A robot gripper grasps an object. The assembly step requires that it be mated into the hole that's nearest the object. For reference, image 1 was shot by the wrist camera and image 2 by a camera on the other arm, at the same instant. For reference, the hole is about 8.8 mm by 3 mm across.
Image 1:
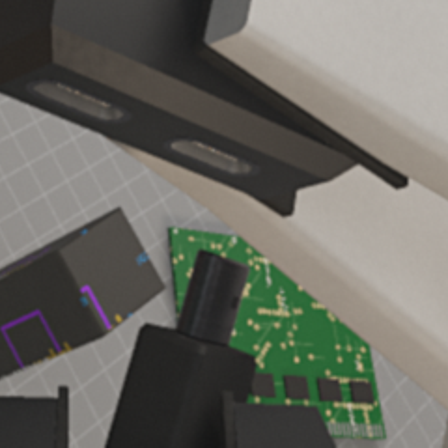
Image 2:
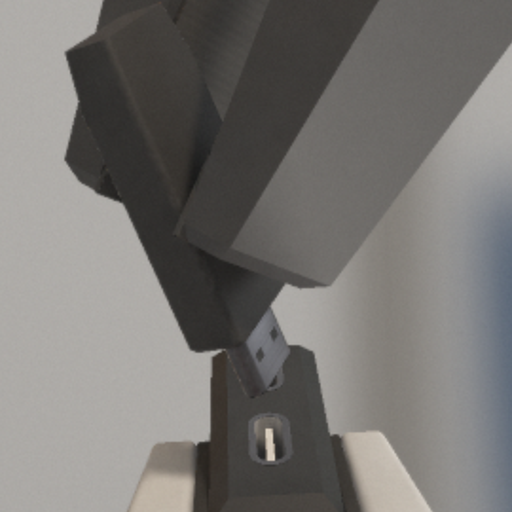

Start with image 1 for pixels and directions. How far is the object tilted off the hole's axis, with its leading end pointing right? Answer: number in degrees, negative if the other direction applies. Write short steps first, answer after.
Leading end at (225, 256)
10 mm back along its center line: (191, 376)
If it were straight, that would be at (217, 380)
The difference has a component of 26.7 px left
At about 12.1 px/mm, that's 26.7 / 12.1 = 2.2 mm
Its rear end leans asin(2.2 / 10) = 13° that way, so its leading end points right
Final answer: +13

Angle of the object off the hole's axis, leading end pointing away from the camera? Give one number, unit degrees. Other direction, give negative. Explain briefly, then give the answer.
If it were straight, the object would be seen about 73° from end-on
It's seen about 90° from end-on
Its rear end leans 90 - 73 = 17° farther from the camera, so its leading end points closer to the camera
Final answer: -17

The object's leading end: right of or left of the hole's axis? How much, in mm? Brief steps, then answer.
Leading end at (225, 256), hole at (212, 157)
Gap along the axis ≈ 8.2 mm
Pushed straight in, it lands at (230, 164)
Its miss has a component of 18.6 px right
Scale that way ≈ 11.2 px/mm
Offset = 18.6 / 11.2 = 1.7 mm
Final answer: Right, 1.7 mm

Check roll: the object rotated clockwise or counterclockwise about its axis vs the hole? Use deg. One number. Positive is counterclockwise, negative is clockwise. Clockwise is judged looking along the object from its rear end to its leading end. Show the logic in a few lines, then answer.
Across its leading end, its midline runs from (212, 252) to (238, 261)
Matched to the hole, that would run from (216, 253) to (234, 260)
So it's rolled about 28° clockwise
Final answer: -28

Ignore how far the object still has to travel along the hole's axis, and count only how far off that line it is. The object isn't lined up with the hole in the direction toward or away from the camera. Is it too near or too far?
Too far

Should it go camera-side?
Yes.

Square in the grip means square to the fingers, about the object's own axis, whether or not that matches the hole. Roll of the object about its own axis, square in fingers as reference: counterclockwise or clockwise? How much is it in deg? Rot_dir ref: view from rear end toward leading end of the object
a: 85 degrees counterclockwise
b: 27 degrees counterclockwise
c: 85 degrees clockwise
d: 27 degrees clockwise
b
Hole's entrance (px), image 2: (269, 438)
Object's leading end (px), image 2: (269, 373)
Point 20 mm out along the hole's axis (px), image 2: (263, 256)
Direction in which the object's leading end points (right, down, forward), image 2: [0.38, 0.91, 0.15]
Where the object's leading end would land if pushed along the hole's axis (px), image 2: (271, 449)

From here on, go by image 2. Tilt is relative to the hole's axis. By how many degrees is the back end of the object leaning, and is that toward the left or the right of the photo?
21°, toward the left.

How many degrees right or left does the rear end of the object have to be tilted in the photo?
21° right.
